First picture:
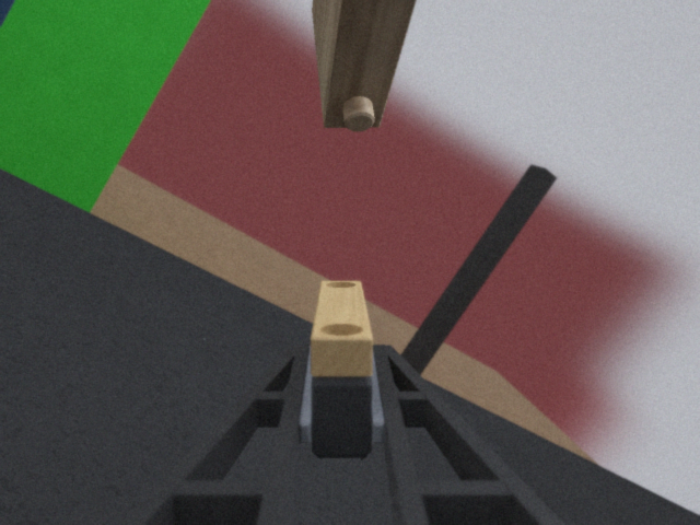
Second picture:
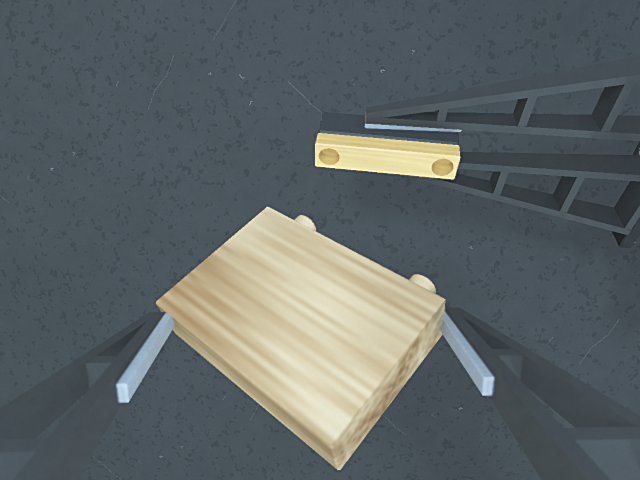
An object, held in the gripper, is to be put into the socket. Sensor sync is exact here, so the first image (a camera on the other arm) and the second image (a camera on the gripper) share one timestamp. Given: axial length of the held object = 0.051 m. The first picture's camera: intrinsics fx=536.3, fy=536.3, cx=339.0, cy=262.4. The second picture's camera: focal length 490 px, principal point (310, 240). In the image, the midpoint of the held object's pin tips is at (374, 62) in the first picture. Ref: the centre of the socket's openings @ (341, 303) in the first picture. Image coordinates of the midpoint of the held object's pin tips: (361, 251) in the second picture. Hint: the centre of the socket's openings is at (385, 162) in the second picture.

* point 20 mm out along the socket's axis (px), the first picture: (341, 215)
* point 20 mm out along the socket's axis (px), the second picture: (382, 196)
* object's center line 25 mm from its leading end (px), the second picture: (307, 308)
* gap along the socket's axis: 54 mm
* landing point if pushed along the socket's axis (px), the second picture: (373, 144)
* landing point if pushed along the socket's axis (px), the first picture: (372, 298)

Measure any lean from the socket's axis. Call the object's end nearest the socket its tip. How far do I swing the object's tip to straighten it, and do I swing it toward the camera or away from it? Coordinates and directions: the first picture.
31.9°, away from the camera

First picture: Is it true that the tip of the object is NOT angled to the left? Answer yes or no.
yes

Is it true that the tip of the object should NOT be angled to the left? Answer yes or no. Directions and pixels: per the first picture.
no

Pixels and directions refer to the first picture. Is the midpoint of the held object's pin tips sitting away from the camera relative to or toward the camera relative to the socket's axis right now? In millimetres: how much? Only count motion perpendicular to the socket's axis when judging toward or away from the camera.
5 mm away

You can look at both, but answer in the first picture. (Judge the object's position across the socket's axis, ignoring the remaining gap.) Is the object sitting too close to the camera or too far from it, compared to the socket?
Too far

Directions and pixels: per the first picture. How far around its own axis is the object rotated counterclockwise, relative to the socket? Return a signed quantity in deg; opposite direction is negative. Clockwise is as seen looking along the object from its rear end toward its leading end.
8.3

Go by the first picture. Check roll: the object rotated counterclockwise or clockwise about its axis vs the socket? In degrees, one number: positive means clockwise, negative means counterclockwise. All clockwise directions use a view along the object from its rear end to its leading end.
-8.3

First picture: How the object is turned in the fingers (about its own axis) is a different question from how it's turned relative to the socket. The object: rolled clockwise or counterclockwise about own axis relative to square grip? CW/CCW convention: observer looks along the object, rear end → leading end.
counterclockwise
